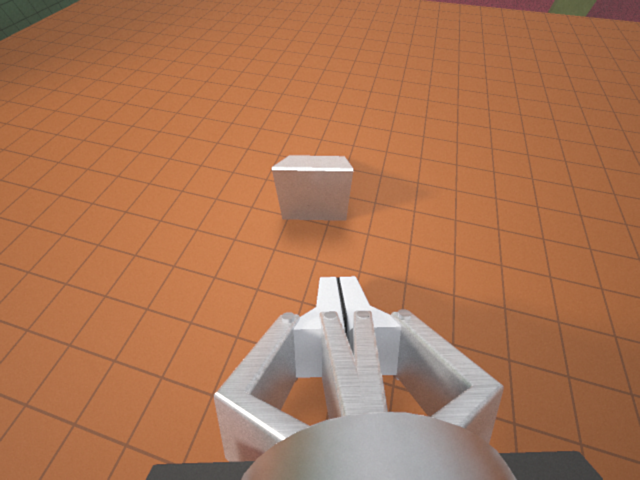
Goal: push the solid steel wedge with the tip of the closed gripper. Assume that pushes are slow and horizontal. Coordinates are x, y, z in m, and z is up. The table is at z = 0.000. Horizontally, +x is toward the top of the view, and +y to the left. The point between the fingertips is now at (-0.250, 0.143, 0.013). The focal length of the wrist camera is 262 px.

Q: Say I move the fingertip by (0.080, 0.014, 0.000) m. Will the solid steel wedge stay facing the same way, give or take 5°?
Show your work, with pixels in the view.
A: The push goes from (337, 296) to (312, 179).
In the view, it goes mostly up.
The center of mass is at (314, 180).
The push's line passes through the center of mass.
Pushing up, through the center of mass, slides it with almost no turn.
Answer: Yes.
